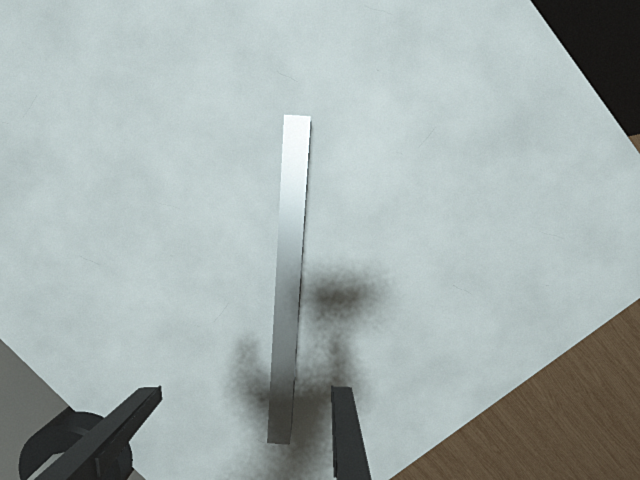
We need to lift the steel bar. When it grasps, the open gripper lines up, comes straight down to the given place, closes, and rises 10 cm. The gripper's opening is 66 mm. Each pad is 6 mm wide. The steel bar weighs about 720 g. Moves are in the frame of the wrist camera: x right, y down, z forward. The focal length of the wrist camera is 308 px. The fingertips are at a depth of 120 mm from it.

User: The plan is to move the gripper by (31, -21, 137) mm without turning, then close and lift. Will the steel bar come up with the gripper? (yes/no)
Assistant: no
